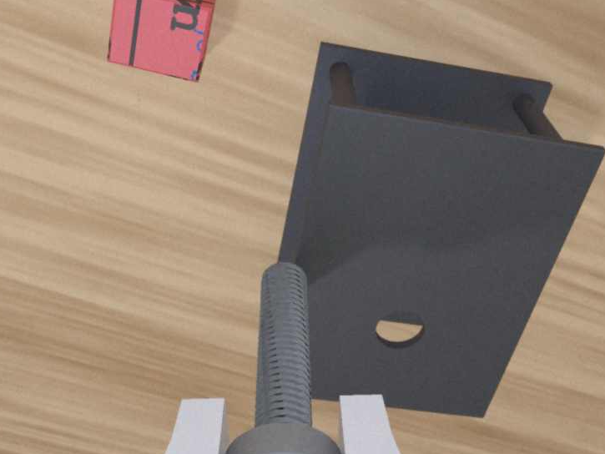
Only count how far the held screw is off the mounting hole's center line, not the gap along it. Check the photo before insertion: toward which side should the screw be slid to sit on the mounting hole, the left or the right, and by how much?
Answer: The right, 24.6 mm
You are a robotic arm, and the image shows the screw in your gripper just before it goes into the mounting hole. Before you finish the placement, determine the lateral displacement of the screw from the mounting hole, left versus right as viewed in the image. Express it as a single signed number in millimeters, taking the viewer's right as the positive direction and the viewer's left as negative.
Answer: -24.6 mm
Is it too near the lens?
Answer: Yes
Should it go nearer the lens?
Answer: No
